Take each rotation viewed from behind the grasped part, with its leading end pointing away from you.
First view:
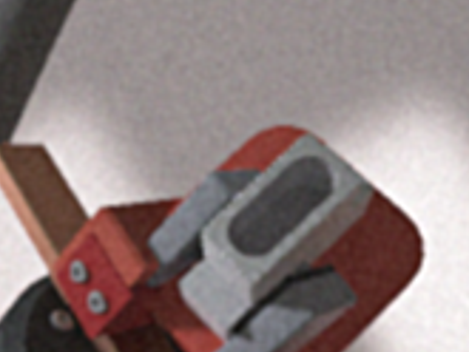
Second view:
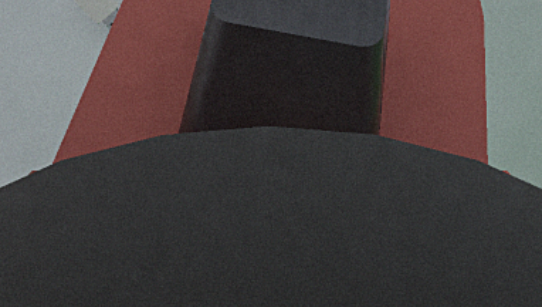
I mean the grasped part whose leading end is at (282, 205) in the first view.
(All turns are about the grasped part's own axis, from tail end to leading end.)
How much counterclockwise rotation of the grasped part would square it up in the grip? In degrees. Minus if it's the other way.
11
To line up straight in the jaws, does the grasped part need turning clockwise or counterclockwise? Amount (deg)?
Counterclockwise, 11°
